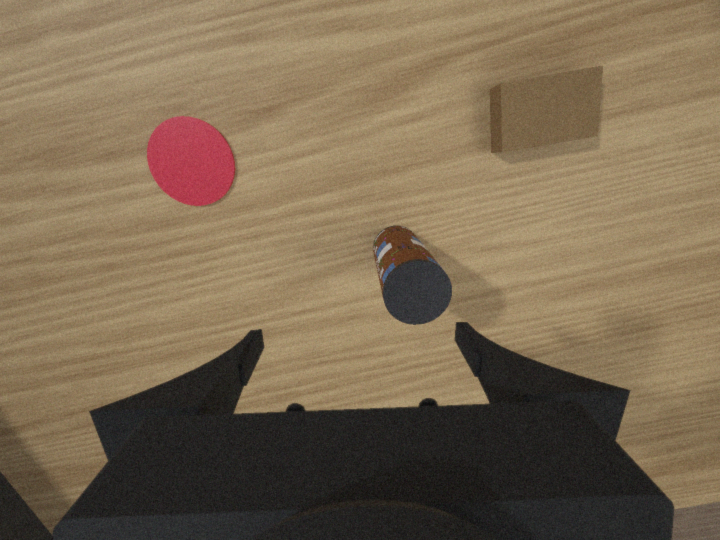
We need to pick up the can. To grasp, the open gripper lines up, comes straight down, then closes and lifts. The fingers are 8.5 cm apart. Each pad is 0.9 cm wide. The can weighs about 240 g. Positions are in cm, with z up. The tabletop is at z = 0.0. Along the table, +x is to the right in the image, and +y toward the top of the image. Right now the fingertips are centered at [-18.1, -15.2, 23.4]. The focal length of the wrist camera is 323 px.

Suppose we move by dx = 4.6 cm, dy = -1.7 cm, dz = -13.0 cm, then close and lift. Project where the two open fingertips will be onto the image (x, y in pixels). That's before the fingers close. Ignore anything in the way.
[360, 274] and [460, 271]

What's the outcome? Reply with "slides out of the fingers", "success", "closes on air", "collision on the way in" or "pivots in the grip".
success
